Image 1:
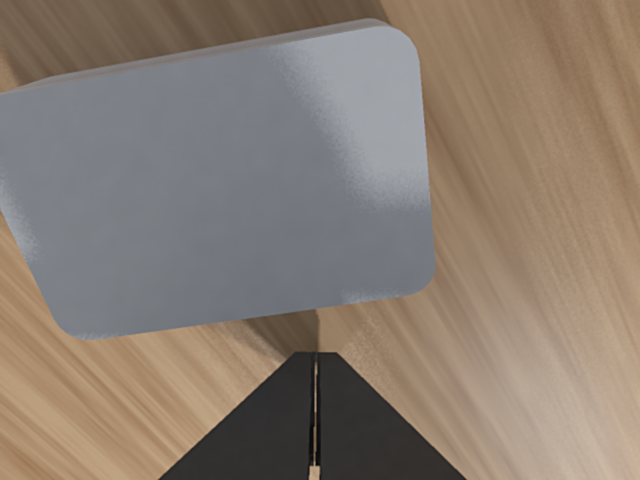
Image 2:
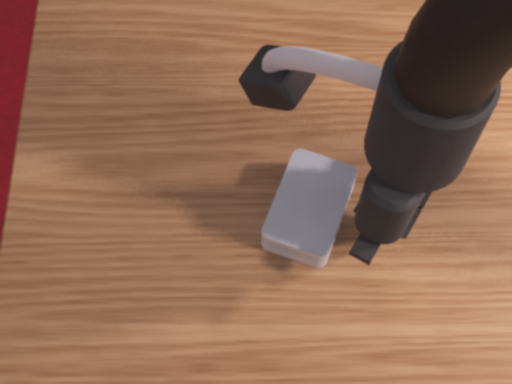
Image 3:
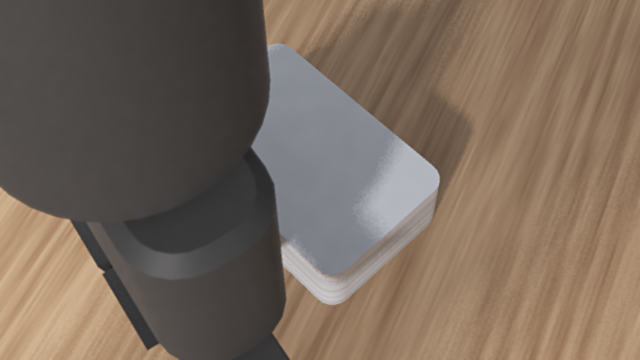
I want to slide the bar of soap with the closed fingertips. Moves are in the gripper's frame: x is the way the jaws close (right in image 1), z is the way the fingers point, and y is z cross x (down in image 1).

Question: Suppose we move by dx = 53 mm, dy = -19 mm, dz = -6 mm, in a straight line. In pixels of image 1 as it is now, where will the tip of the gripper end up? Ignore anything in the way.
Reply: (537, 328)

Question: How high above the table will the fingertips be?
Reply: 10 mm

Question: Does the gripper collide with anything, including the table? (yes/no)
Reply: no

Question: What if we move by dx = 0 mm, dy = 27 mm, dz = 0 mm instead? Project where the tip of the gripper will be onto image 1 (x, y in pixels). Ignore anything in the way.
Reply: (314, 443)

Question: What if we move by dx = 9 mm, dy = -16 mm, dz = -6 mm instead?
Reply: (355, 336)
